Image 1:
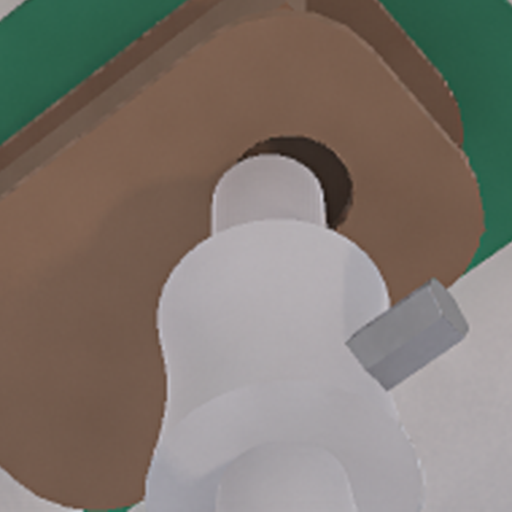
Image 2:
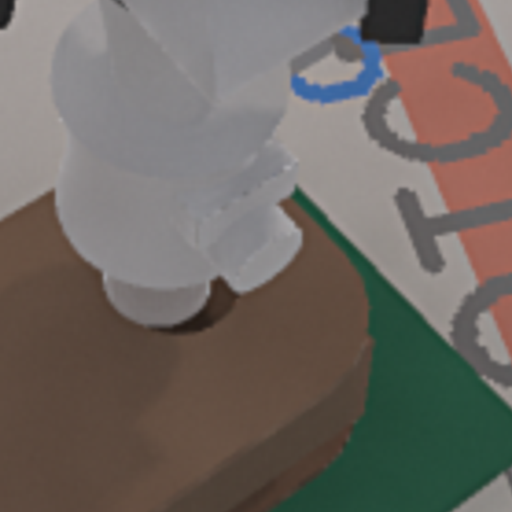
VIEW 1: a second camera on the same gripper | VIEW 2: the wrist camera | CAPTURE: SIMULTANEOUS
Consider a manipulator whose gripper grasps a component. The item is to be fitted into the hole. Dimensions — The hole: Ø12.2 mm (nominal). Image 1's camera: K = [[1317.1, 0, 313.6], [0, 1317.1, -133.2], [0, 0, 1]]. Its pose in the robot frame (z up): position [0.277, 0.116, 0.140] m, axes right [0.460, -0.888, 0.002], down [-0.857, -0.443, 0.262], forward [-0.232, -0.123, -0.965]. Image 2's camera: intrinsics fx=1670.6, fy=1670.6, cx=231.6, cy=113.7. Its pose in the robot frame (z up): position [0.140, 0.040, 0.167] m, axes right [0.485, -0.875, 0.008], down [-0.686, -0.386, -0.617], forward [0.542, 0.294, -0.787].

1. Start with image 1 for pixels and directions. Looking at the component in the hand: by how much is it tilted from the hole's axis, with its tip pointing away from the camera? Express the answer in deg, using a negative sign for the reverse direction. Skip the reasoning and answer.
-5
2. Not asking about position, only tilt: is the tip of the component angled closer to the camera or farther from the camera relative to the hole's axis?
closer
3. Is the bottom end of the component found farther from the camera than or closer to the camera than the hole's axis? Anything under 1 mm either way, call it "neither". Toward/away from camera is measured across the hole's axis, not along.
neither
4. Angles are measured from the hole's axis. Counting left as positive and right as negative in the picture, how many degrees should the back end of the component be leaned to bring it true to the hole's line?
4°
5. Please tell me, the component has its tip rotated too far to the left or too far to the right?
Too far to the left.
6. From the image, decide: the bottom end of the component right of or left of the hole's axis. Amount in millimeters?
2.2 mm left
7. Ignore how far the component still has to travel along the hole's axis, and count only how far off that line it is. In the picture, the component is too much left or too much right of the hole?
Too much left
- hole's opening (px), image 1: [290, 193]
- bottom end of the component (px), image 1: [267, 200]
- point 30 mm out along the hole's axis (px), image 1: [284, 388]
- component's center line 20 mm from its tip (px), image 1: [275, 337]
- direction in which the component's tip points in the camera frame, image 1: [-0.06, -0.34, 0.94]
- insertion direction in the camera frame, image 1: [0.00, -0.26, 0.96]
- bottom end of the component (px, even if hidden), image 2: [157, 280]
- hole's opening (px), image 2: [179, 280]
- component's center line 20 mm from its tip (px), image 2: [164, 178]
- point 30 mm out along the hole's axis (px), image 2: [173, 96]
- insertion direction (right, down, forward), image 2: [-0.01, 0.62, 0.79]
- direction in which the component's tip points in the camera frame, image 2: [-0.07, 0.55, 0.83]
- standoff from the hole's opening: 0.7 mm
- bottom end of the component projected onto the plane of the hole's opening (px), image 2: [158, 283]
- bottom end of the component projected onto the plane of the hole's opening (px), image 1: [268, 196]
